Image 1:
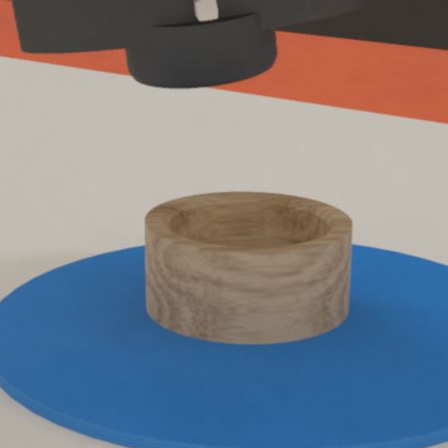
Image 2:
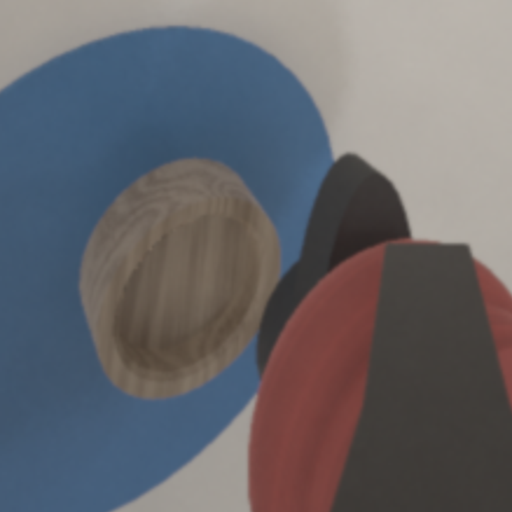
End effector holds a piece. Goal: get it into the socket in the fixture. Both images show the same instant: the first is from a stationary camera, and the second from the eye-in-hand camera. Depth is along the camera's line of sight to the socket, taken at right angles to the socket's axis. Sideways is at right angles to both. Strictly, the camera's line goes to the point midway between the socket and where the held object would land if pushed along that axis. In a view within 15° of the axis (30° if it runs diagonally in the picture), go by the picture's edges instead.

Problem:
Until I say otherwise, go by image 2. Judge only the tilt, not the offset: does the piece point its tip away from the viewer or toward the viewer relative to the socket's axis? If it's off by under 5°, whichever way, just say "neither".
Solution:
Away

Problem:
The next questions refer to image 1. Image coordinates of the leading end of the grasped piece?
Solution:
[203, 67]

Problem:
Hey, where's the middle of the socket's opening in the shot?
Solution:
[249, 219]

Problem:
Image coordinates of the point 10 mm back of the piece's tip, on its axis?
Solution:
[196, 7]

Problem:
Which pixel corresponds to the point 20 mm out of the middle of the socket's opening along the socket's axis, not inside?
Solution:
[251, 99]

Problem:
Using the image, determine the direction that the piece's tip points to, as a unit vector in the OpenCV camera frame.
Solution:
[0.07, 0.88, 0.47]

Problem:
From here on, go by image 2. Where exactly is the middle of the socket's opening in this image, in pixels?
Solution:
[195, 295]

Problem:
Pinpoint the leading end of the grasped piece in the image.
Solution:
[323, 321]

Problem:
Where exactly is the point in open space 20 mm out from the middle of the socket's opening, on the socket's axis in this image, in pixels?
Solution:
[233, 373]

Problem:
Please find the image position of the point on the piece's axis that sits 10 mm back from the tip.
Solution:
[349, 354]

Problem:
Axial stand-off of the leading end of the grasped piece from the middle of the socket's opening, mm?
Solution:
22.3 mm

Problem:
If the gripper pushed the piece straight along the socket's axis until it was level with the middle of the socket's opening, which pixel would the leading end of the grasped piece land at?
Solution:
[271, 245]

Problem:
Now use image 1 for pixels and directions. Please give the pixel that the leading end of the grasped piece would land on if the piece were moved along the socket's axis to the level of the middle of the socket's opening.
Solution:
[203, 196]

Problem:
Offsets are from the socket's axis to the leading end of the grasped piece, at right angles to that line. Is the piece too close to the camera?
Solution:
No.

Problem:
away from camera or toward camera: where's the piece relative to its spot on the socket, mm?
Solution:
away from camera, 13.5 mm
